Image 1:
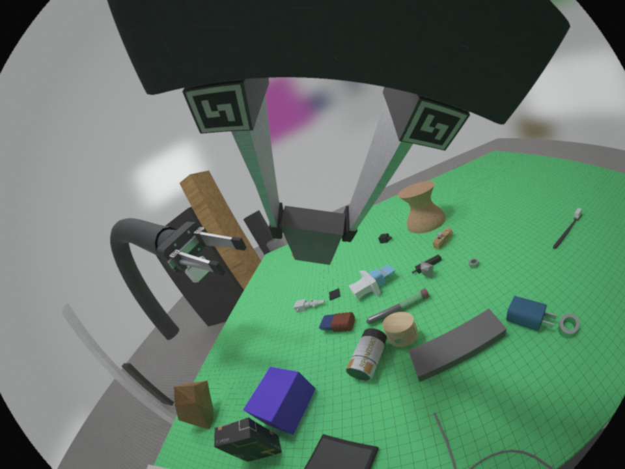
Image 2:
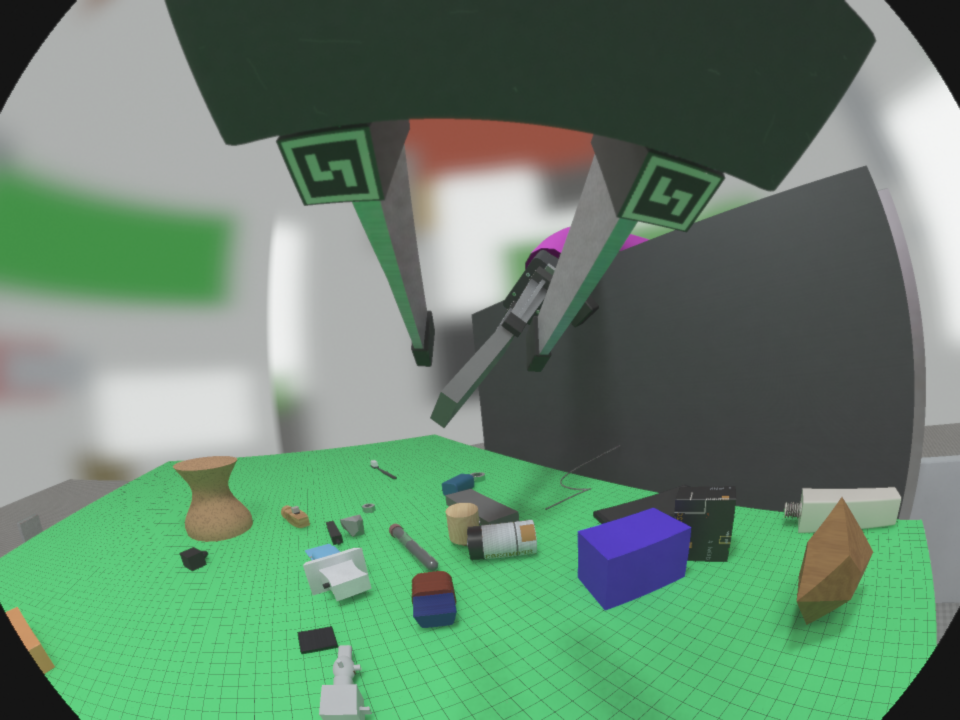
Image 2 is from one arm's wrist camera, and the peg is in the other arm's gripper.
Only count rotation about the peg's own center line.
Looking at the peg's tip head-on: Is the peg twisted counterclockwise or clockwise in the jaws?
Counterclockwise
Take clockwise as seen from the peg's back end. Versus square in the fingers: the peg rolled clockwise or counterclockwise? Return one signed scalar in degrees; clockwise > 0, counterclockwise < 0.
7
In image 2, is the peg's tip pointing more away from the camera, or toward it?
Toward
